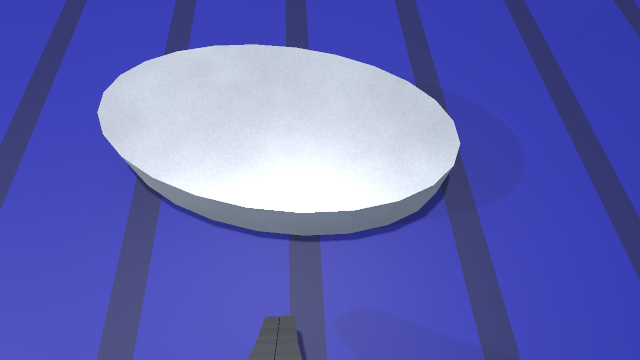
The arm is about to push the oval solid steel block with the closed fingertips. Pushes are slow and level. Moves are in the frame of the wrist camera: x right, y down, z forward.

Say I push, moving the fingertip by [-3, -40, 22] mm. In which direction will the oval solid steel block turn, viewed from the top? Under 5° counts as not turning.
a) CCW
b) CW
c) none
c
